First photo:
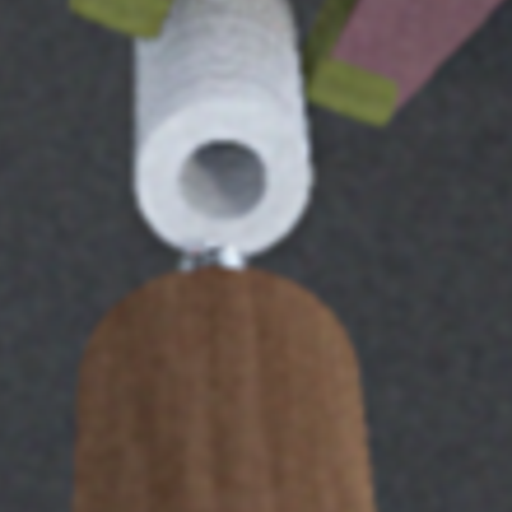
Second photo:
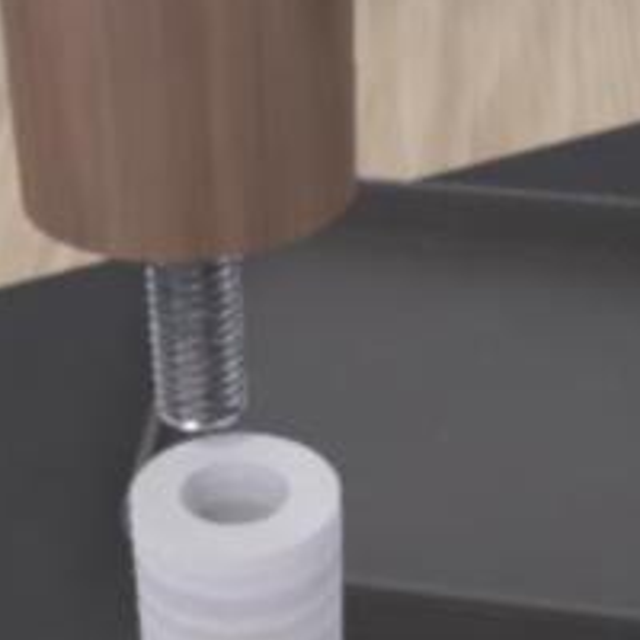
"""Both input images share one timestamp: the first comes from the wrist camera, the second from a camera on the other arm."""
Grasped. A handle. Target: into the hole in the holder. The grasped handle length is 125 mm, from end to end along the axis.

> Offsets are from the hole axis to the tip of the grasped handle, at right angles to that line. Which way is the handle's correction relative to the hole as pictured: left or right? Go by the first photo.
Right

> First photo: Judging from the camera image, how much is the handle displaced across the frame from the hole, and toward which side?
1.0 mm toward the left

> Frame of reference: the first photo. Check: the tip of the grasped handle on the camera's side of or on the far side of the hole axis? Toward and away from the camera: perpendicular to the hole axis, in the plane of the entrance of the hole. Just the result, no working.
Far side

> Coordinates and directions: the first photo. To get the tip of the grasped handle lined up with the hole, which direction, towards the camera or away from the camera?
Towards
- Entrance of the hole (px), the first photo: [223, 180]
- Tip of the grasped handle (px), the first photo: [213, 275]
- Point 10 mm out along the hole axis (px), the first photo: [226, 247]
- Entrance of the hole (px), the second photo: [234, 491]
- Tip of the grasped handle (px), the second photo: [201, 408]
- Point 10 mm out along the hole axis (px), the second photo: [227, 355]
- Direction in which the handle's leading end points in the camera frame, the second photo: [0.05, 0.88, 0.47]
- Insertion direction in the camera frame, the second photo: [0.05, 0.88, 0.47]
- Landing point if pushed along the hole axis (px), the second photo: [203, 434]
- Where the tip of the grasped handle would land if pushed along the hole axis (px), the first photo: [213, 261]
